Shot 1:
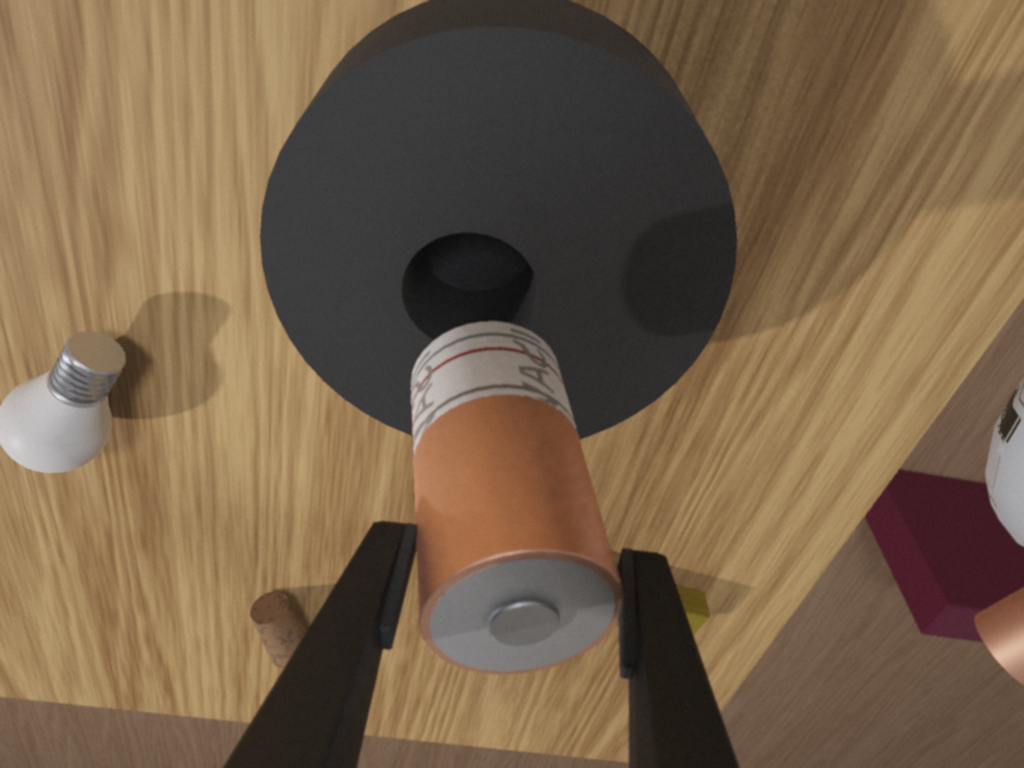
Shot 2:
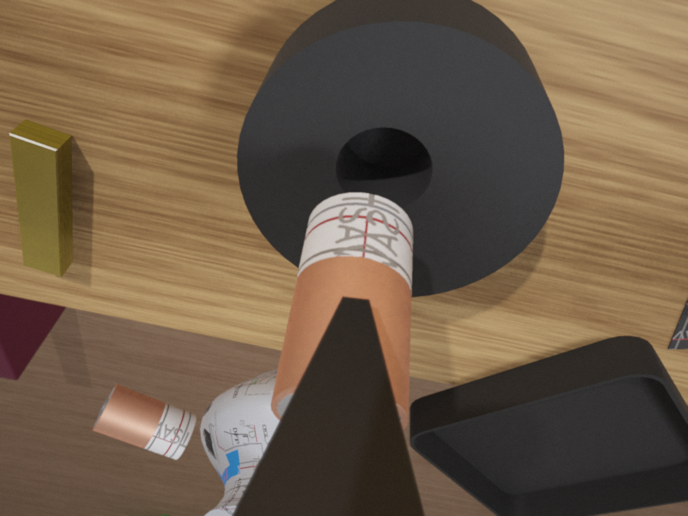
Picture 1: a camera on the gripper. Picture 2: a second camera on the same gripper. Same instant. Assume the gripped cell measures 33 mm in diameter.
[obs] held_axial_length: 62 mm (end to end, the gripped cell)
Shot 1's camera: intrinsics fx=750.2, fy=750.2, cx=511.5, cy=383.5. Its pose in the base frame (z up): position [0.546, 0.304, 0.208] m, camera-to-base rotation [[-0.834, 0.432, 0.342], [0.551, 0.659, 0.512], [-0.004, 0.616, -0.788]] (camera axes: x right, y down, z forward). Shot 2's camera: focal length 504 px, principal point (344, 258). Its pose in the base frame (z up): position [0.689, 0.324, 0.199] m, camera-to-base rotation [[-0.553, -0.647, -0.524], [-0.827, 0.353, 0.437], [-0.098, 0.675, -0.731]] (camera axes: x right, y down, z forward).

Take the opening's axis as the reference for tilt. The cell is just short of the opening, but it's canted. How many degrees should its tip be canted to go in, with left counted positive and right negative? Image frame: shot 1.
-7°

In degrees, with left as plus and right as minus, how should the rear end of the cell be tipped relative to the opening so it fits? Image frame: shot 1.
+7°

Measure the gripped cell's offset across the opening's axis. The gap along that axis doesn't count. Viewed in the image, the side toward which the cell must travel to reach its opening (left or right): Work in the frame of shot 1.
Left

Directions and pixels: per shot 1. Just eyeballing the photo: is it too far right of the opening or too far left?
It's too far right.
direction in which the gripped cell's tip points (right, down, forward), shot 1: [-0.13, -0.62, 0.78]
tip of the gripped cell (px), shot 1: (485, 382)
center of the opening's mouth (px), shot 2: (383, 171)
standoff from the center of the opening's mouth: 27.4 mm
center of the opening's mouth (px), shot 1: (469, 294)
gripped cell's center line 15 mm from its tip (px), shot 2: (355, 267)
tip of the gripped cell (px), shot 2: (360, 230)

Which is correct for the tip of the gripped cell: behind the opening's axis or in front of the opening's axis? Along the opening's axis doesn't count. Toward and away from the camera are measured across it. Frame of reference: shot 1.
behind

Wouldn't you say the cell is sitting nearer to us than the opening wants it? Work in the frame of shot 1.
No
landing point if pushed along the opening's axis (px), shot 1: (489, 315)
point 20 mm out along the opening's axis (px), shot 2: (381, 205)
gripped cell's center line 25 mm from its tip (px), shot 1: (498, 461)
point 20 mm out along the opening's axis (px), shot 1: (465, 341)
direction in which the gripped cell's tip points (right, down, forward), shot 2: [0.10, -0.76, 0.64]
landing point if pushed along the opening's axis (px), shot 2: (365, 181)
